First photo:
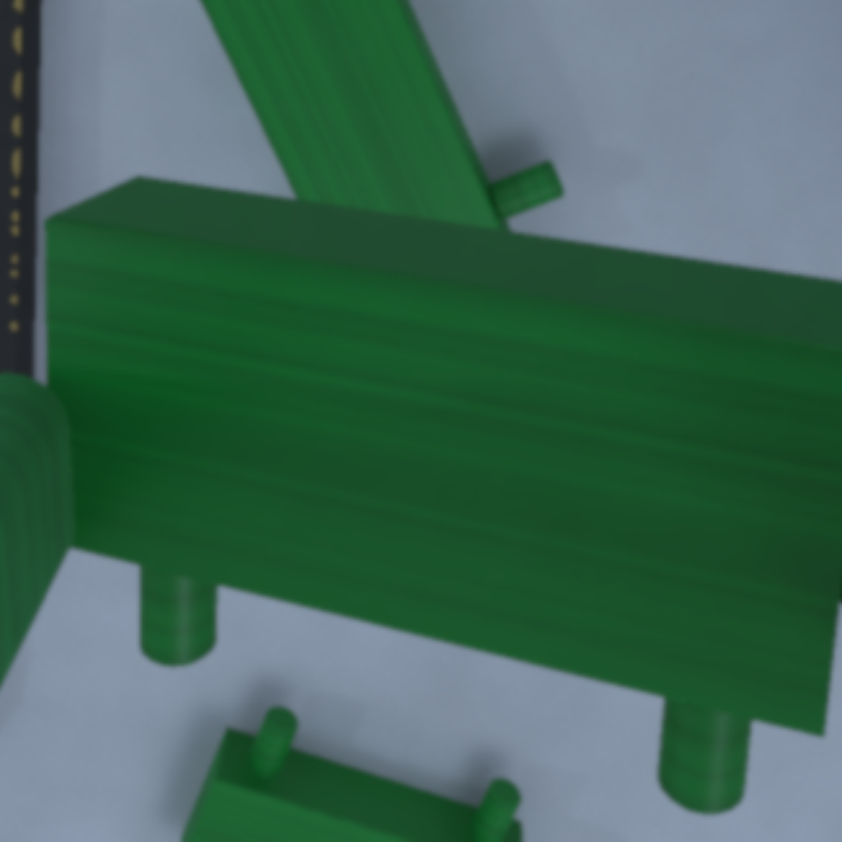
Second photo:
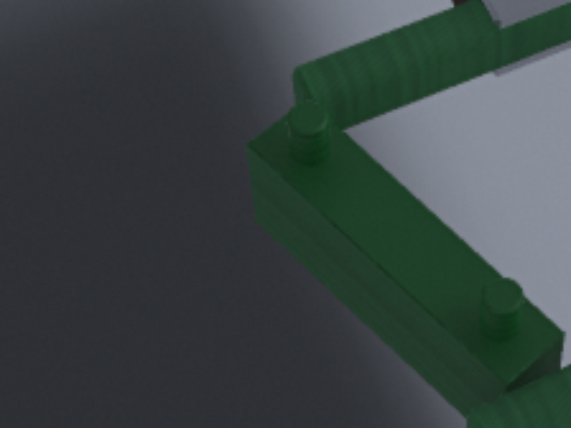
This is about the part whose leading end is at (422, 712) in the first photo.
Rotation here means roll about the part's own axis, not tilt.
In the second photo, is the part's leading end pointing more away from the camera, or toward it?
toward

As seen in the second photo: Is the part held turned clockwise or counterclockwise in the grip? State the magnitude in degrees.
counterclockwise, 18°

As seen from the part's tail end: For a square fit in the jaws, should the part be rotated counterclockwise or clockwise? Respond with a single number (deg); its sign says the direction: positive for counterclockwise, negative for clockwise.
18

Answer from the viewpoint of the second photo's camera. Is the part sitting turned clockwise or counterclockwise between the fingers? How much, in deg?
counterclockwise, 18°
